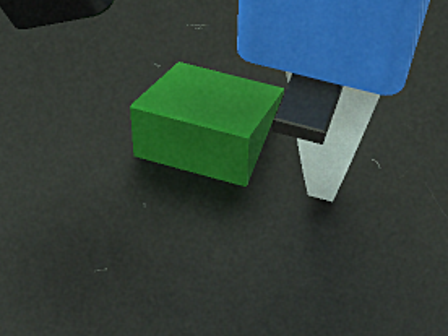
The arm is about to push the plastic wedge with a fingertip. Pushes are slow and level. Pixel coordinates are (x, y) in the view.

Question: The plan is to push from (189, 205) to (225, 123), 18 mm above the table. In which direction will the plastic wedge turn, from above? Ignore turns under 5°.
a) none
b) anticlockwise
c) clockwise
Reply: b
